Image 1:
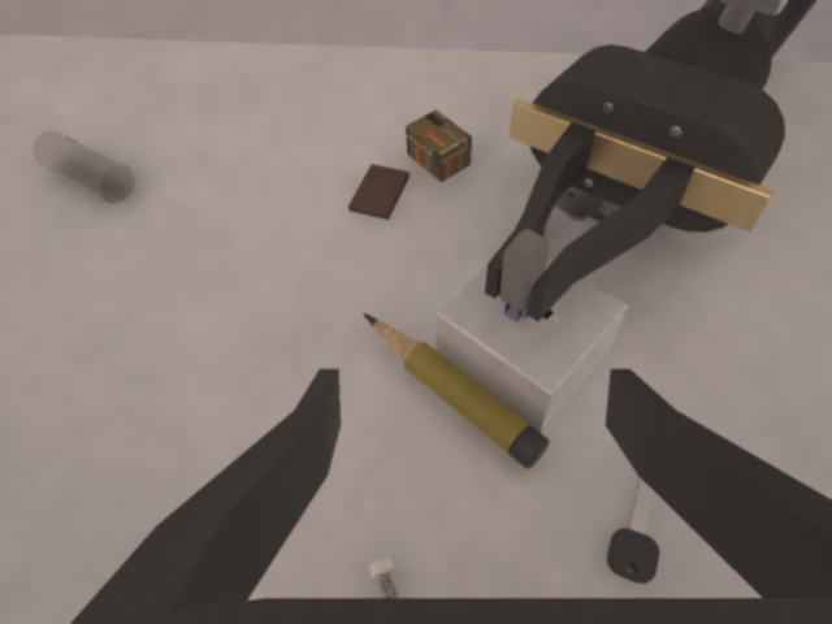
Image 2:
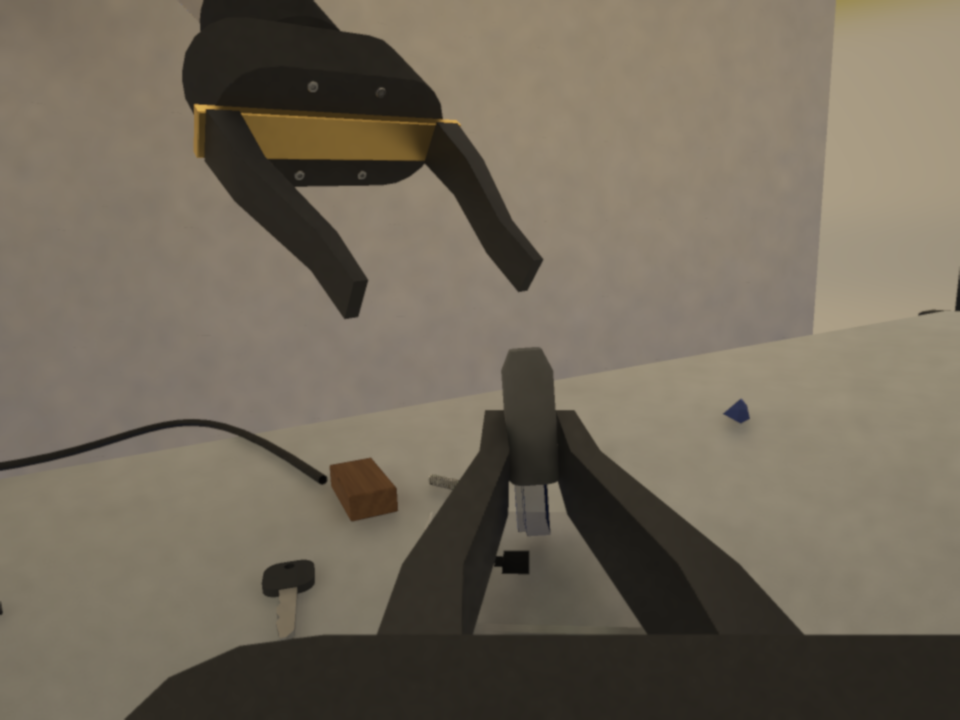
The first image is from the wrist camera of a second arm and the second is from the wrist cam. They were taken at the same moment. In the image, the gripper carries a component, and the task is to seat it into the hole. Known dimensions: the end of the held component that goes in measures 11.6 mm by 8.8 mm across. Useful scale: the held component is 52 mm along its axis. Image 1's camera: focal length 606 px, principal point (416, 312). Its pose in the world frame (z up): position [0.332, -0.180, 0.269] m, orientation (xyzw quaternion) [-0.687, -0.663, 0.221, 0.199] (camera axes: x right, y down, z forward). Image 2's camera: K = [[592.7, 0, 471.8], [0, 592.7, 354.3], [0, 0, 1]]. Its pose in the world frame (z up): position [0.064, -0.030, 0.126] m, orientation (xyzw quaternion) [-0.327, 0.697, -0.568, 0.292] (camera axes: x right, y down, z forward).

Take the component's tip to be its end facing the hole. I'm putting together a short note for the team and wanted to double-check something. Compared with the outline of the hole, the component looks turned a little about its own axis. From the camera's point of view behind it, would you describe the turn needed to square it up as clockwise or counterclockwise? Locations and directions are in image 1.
Clockwise
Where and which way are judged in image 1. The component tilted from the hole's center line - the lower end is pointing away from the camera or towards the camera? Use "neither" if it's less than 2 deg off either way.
Away
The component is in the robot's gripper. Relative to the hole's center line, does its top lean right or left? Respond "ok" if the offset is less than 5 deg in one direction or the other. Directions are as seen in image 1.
ok
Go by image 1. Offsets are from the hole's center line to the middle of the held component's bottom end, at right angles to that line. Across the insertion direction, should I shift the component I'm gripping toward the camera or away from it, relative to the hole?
I should shift it away from the camera.
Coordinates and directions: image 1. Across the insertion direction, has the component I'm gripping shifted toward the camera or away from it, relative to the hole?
It has shifted toward the camera.
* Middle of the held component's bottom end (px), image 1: (517, 309)
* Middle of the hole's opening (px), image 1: (539, 309)
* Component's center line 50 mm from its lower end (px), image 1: (527, 244)
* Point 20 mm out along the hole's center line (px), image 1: (545, 282)
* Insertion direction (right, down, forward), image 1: [0.04, 0.57, 0.82]
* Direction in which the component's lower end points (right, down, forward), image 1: [0.07, 0.48, 0.87]
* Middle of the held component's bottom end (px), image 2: (536, 528)
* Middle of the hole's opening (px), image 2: (515, 561)
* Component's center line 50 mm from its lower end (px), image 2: (525, 355)
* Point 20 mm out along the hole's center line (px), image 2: (514, 493)
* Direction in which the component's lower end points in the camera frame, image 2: [0.07, 0.99, 0.09]
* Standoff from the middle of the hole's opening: 5 mm
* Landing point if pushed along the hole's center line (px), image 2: (537, 544)
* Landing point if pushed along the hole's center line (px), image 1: (516, 315)
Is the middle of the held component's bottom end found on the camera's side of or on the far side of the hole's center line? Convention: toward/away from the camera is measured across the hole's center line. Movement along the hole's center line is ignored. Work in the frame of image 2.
Far side
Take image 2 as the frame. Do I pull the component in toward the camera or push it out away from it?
Pull it in toward the camera, 10 mm.
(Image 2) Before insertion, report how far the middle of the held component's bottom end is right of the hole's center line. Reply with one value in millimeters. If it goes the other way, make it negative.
6
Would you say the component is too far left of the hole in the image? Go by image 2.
No
